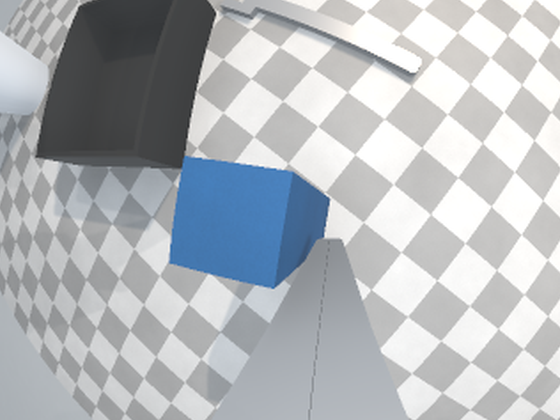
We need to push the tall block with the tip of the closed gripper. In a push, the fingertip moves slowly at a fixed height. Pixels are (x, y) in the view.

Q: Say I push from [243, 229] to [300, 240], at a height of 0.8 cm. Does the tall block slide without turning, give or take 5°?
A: No
